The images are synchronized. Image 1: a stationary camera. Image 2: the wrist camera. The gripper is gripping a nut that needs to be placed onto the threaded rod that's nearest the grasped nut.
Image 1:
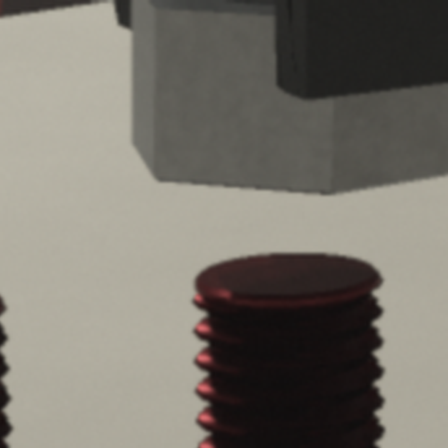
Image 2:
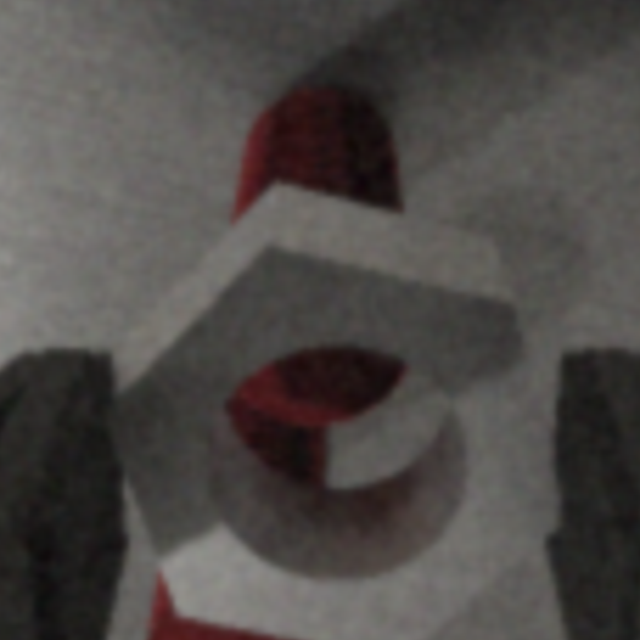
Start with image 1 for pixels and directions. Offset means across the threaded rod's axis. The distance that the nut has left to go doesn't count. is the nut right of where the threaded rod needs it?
yes

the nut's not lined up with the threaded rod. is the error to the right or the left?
to the right

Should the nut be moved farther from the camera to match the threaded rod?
Yes

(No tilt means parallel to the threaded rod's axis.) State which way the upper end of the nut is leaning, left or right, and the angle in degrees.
Right, 2 degrees

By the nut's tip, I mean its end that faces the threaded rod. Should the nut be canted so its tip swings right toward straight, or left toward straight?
Right
